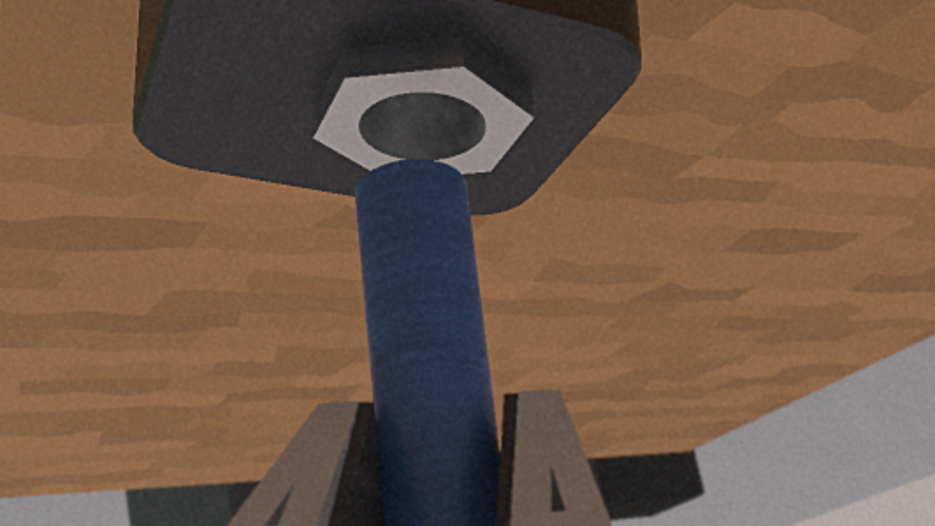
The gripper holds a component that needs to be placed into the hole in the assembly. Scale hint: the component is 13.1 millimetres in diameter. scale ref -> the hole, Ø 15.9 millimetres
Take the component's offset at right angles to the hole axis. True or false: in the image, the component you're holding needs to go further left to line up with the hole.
False
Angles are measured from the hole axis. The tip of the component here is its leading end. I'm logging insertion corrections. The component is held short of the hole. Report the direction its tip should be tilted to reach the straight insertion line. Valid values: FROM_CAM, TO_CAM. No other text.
TO_CAM
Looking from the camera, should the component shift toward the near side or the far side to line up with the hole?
Far side
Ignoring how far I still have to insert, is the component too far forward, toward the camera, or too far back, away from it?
It's too far forward.
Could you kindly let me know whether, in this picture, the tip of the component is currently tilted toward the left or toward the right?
The tip is tilted toward the left.
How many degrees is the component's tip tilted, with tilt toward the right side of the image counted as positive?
-4.6°
